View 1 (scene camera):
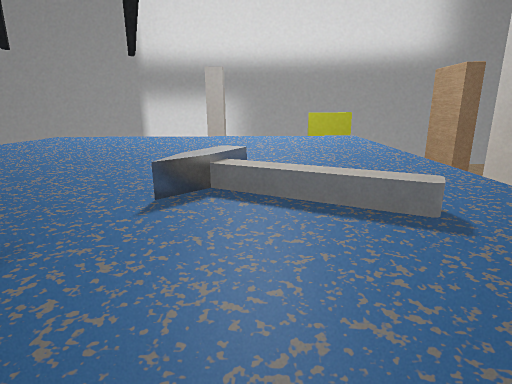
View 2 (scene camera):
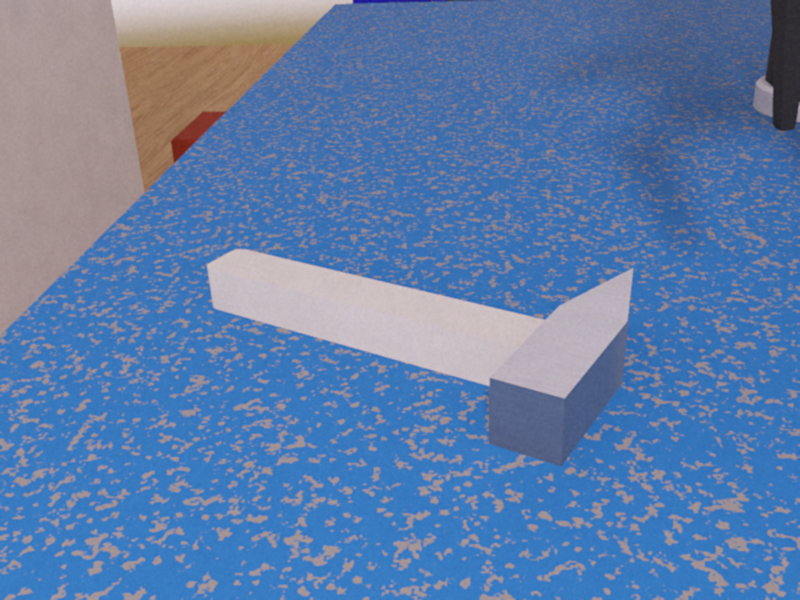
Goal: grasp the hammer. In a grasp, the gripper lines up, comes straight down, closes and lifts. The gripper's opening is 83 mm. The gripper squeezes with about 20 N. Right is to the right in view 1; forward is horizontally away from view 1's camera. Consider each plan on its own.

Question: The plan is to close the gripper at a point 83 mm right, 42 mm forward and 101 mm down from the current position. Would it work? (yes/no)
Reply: no

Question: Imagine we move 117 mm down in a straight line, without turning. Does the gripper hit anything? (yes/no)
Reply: yes
